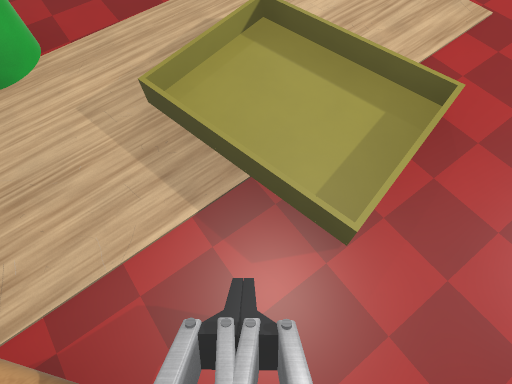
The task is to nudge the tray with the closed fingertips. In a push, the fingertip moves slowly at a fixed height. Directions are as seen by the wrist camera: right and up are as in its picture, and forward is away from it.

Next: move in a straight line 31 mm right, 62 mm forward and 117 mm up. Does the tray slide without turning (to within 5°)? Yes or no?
Yes

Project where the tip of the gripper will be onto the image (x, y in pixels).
[289, 106]
